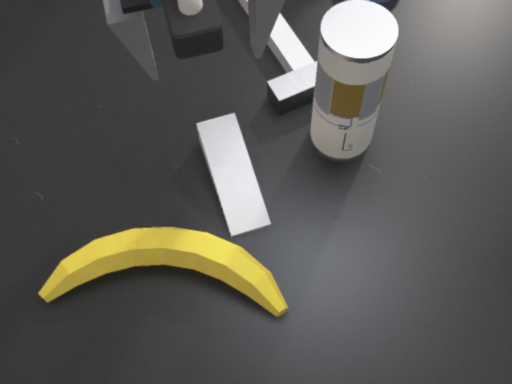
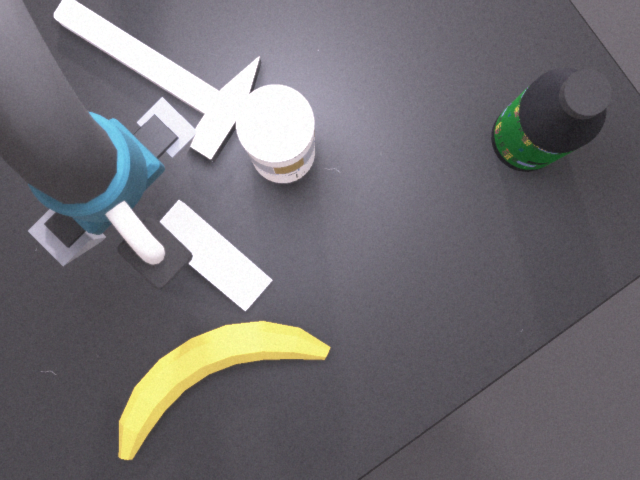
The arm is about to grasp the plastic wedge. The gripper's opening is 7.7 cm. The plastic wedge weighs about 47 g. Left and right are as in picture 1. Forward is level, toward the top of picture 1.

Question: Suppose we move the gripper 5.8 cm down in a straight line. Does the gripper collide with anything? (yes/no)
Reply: no
